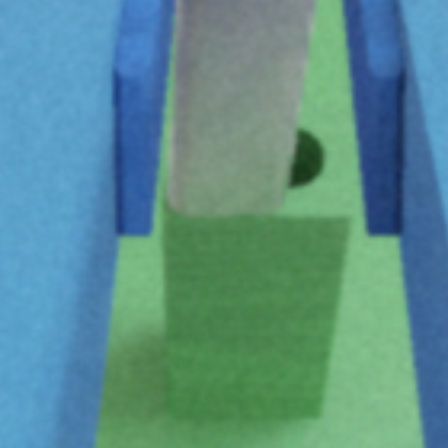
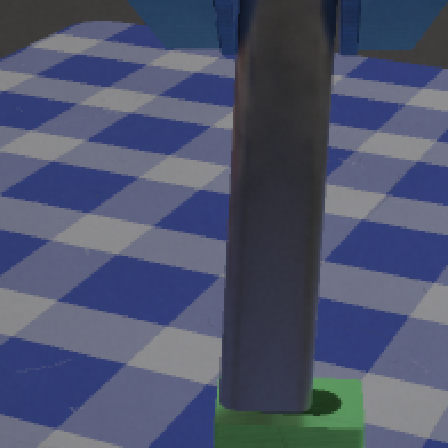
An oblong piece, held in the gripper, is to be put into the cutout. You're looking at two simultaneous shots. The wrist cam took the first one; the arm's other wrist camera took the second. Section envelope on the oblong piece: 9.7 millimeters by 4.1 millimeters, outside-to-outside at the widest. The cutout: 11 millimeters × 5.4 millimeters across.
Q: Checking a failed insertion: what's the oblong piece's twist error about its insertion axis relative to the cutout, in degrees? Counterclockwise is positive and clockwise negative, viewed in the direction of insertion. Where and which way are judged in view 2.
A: 3°

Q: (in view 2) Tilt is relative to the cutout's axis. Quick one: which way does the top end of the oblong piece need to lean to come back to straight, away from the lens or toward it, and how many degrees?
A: Toward the lens, 2°

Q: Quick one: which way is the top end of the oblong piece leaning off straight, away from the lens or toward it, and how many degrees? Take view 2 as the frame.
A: Away from the lens, 2°

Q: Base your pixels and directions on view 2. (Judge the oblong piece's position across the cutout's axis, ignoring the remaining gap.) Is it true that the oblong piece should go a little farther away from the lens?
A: Yes

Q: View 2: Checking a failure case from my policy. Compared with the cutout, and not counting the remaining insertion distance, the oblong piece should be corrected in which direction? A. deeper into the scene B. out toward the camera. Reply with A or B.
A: A

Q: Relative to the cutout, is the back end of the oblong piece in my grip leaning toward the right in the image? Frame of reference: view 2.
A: Yes

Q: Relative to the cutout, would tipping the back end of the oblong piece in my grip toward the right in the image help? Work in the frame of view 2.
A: No

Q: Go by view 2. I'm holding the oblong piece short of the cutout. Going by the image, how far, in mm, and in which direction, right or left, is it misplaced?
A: 3 mm, left

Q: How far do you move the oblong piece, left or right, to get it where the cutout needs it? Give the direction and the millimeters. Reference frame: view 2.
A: 3 mm right
